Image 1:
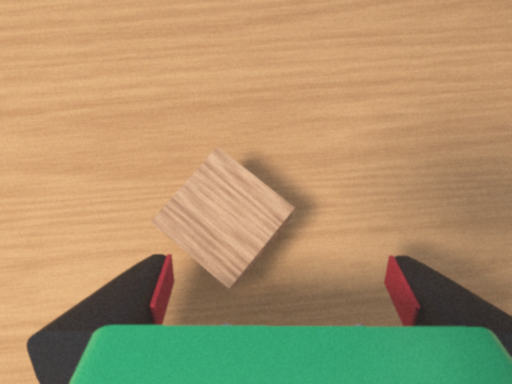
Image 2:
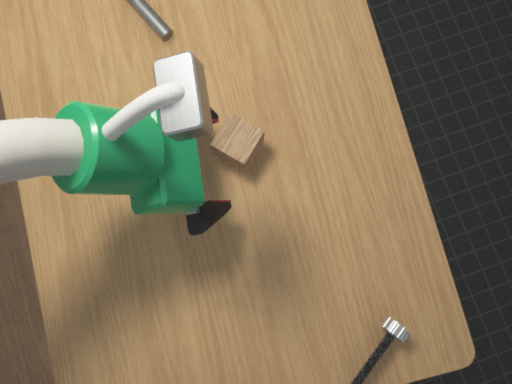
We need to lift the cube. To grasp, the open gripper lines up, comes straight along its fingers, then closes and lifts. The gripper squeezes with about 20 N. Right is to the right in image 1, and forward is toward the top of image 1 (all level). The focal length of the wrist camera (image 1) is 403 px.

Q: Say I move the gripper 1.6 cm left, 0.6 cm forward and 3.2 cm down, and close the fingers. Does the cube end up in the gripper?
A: No
